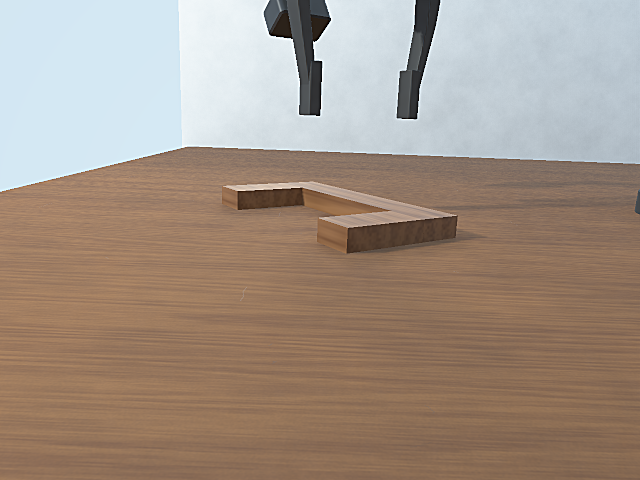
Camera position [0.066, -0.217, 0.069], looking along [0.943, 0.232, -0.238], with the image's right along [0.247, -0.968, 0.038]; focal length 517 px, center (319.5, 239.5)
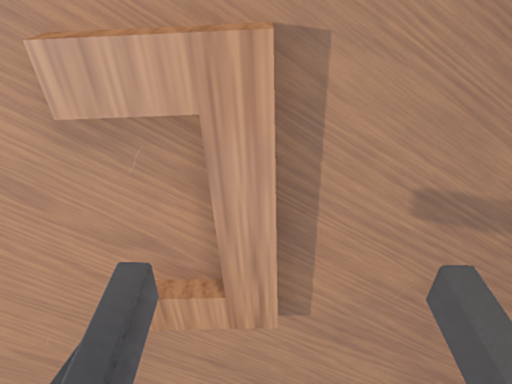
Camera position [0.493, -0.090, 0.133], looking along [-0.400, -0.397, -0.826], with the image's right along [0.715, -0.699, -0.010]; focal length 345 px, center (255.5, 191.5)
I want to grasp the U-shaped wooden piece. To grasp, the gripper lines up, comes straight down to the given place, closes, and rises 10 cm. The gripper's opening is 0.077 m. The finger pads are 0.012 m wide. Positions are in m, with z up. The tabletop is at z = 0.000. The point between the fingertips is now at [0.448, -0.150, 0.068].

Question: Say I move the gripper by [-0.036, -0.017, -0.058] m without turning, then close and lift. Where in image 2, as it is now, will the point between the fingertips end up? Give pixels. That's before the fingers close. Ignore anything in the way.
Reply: [251, 240]

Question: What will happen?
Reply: It's held firmly, and lifts cleanly.
